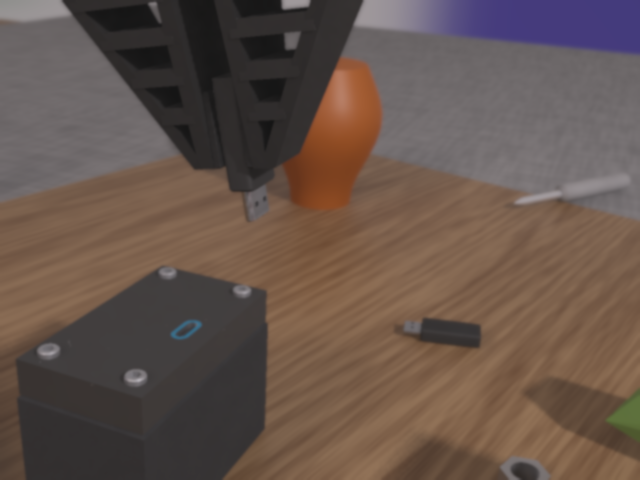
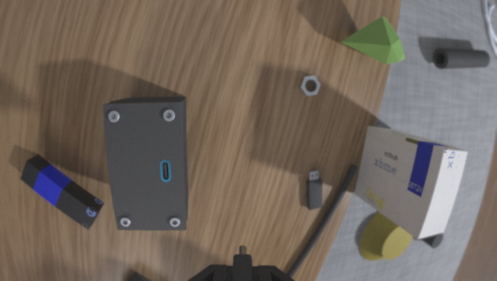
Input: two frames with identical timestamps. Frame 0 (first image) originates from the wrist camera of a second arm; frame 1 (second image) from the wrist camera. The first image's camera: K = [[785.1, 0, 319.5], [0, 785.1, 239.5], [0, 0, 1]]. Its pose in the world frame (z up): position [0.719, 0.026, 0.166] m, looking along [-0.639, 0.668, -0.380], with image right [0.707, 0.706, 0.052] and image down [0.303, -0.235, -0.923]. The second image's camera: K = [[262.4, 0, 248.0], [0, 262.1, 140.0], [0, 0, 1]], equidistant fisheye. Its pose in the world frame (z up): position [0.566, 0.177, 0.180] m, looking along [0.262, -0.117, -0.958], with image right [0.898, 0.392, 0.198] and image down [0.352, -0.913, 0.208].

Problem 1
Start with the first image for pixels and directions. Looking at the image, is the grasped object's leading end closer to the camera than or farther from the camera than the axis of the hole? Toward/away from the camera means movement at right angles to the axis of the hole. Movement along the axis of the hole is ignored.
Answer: closer
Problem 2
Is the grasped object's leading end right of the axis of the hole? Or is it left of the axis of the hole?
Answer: right
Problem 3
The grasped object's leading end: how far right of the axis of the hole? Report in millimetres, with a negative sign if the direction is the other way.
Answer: 17
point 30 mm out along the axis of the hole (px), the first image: (184, 224)
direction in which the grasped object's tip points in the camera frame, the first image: [0.12, 0.94, 0.32]
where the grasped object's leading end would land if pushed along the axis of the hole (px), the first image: (253, 388)
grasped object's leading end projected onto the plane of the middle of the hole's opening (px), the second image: (226, 201)
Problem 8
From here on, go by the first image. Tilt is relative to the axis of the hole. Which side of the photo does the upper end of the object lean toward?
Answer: The left.
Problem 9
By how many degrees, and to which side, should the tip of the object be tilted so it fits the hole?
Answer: 10° to the left
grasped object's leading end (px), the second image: (242, 254)
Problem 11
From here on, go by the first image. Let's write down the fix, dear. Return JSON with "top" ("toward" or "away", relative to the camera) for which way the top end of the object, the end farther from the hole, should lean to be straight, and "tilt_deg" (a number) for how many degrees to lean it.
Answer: {"top": "toward", "tilt_deg": 5}
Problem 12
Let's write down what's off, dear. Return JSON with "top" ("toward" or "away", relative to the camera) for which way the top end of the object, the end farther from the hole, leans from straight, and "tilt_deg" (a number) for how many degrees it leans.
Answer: {"top": "away", "tilt_deg": 5}
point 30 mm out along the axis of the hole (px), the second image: (157, 197)
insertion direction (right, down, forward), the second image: [-0.20, -0.21, 0.96]
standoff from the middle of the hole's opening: 44 mm
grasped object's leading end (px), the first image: (257, 216)
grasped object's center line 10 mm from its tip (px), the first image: (250, 171)
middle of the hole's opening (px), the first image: (186, 329)
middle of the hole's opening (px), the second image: (165, 171)
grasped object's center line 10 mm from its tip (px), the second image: (242, 272)
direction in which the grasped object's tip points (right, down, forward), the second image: [-0.01, -0.22, 0.98]
